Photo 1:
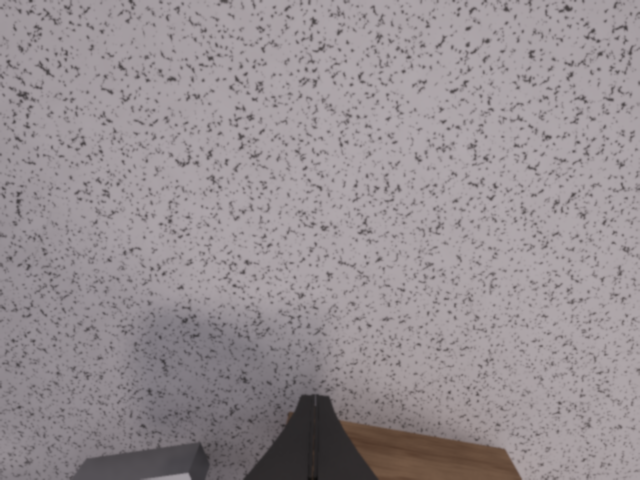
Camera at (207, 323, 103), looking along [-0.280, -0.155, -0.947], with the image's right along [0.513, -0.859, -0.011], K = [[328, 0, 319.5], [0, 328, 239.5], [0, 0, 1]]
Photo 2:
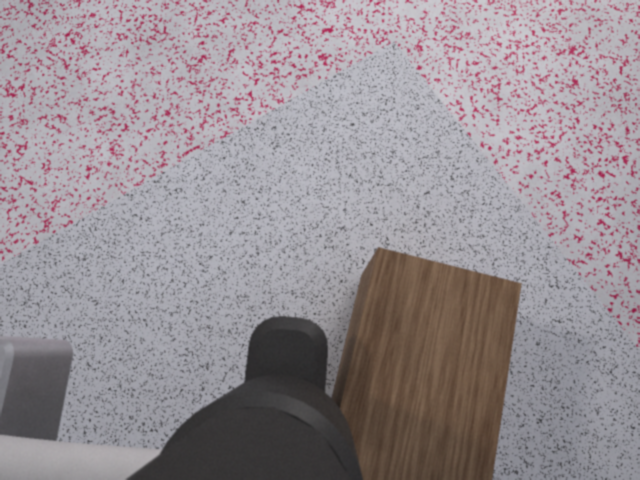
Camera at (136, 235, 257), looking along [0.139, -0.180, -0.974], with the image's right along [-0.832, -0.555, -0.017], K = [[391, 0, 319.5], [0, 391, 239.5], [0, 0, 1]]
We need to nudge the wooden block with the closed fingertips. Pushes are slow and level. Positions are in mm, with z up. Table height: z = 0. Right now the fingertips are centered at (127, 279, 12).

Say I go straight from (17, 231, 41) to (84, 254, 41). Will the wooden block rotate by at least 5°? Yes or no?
Yes
